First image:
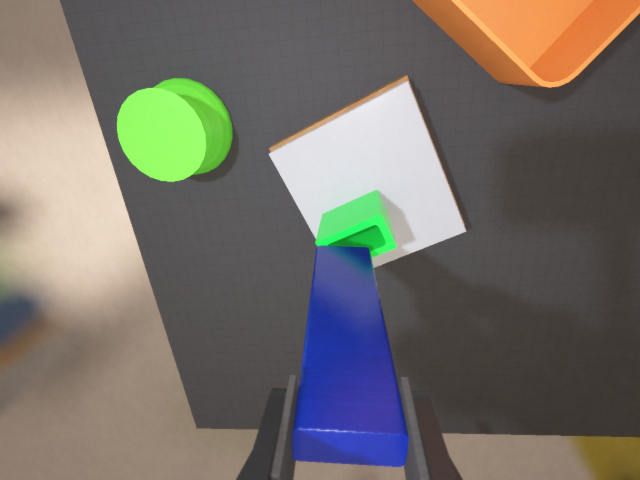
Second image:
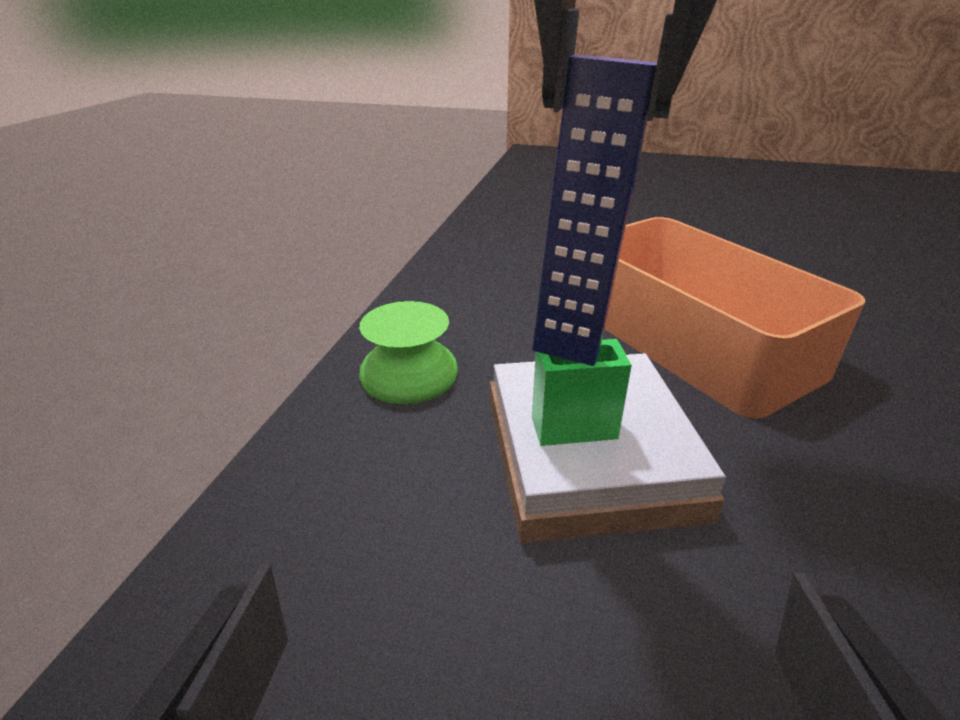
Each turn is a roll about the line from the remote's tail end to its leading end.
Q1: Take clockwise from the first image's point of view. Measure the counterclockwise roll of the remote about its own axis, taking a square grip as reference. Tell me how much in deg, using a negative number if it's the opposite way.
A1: -4
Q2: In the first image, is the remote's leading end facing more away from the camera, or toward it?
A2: Away
